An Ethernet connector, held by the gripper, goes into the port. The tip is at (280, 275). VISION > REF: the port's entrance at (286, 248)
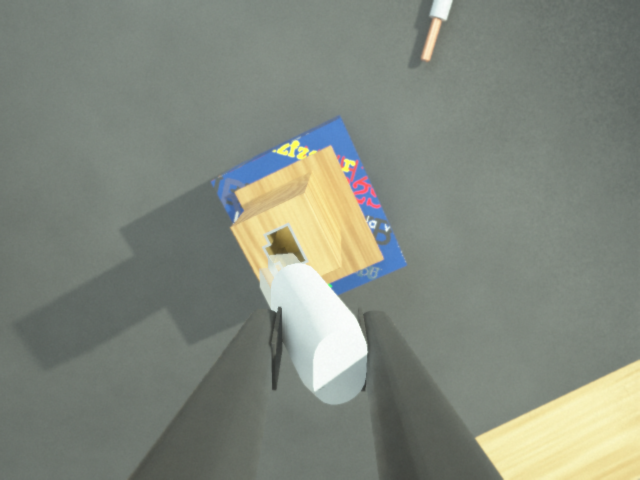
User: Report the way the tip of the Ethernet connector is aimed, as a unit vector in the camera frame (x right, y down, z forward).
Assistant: [-0.30, -0.28, 0.91]
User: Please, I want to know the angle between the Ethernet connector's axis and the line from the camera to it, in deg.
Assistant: 24°
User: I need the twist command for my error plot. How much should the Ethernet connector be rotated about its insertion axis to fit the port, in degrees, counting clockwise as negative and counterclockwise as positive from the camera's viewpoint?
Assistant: 26°
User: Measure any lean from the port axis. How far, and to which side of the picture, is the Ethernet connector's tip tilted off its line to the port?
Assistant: 19° to the left
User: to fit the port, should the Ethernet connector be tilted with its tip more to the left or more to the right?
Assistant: right
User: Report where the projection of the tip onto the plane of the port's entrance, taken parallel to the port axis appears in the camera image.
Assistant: (289, 248)
